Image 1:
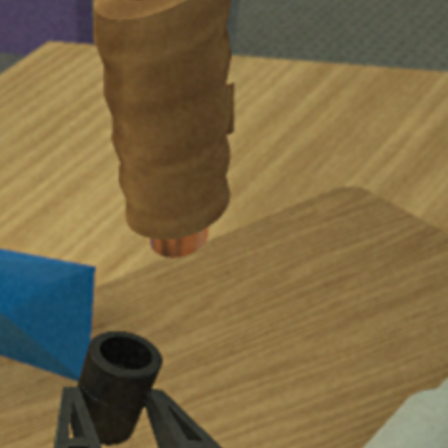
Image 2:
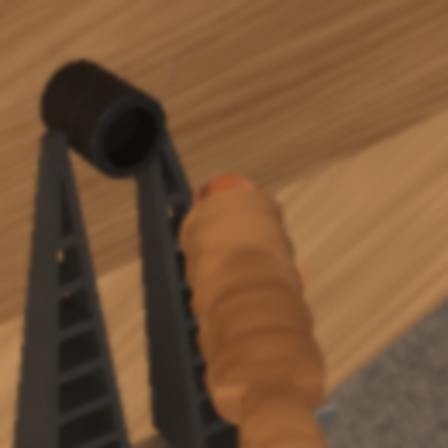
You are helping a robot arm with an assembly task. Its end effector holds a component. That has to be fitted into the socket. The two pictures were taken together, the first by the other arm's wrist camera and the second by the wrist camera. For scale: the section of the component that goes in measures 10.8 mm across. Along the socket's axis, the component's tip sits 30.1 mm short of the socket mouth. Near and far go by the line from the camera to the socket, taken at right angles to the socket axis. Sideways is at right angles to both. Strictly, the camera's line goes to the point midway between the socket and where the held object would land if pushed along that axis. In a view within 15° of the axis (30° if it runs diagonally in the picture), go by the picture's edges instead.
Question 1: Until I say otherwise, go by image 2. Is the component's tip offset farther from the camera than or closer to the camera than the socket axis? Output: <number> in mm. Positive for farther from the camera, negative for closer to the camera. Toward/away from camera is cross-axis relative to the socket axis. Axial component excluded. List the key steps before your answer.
Image 2: tip at (224, 198), socket at (130, 138)
Image 1: tip at (178, 238), socket at (125, 352)
Let g be the gap along the axis, d the offset away from image 2's camera, and s the offset downward in image 2
s ≈ -0.5 mm
In image 2 it looks 19.9 mm out along the axis: 0.61 g + 0.8 d = 19.9
In image 1 it looks 23.9 mm out along the axis: 0.8 g - 0.23 d - 0.56 s = 23.9
Solving: g = 30.1 mm, d = 1.9 mm
Final answer: 1.9
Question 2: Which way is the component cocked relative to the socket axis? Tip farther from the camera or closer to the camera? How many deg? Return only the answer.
11 degrees farther
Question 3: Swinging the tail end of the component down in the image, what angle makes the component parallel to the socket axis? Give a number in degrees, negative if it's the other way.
-25
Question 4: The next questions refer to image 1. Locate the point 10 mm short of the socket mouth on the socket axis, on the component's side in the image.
(138, 318)
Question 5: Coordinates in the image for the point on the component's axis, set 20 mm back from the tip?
(171, 150)
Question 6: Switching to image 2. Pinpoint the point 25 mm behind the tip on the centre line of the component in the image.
(247, 295)
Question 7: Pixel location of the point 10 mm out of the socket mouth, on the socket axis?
(156, 156)
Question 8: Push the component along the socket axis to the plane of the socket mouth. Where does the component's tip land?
(139, 140)
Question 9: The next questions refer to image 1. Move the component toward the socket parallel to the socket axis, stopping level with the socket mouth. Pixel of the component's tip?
(134, 356)
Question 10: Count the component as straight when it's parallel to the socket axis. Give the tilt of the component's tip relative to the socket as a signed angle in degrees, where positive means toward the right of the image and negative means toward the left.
+18°
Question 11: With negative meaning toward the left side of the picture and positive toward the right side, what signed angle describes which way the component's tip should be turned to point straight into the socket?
-18°
